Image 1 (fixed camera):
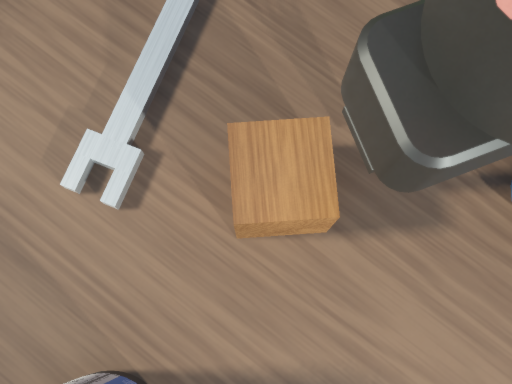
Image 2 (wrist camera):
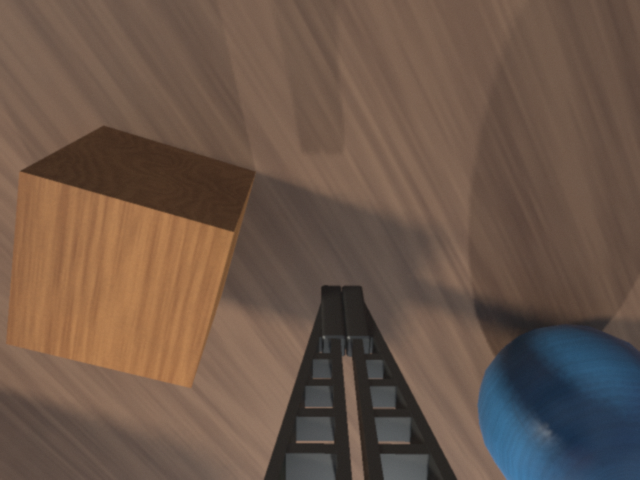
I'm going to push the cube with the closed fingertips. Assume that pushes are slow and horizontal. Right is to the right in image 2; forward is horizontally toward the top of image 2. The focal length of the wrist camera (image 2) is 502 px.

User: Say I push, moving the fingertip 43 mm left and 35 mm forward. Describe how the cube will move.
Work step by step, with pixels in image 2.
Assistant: The push goes from (341, 294) to (199, 192).
In image 2, it goes mostly left.
The center of mass is at (144, 248). Projected to the push's height, it's at (149, 241).
The push's line passes above the center of mass.
Pushing left, above the center of mass, turns it counterclockwise.
Answer: It slides, and turns counterclockwise by about 35° (seen from above).
